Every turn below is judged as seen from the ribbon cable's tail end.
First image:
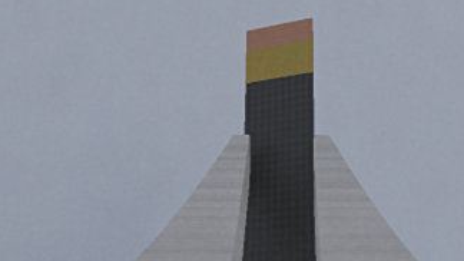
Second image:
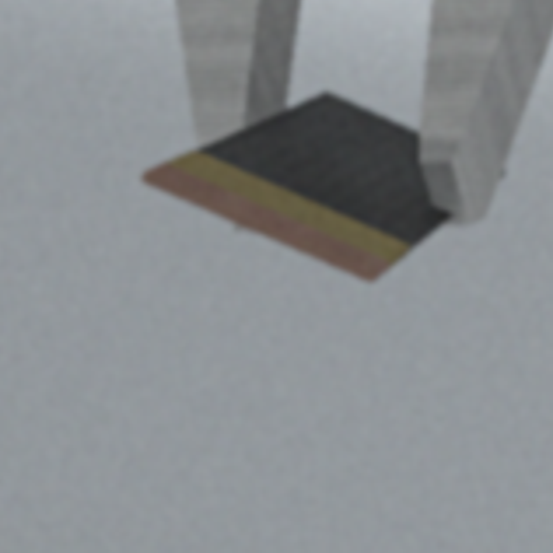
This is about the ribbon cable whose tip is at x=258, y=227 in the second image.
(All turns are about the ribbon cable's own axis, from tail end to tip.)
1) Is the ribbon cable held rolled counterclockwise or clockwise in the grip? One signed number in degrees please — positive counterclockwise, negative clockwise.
26.1
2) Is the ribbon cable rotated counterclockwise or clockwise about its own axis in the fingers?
counterclockwise
